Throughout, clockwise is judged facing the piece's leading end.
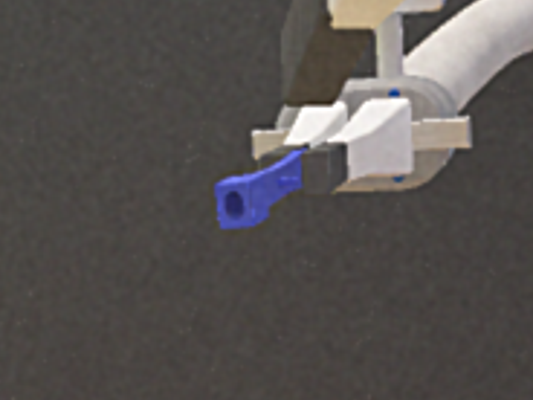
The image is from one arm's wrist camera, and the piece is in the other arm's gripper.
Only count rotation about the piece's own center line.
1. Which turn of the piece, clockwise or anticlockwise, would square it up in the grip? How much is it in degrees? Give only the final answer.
4° clockwise
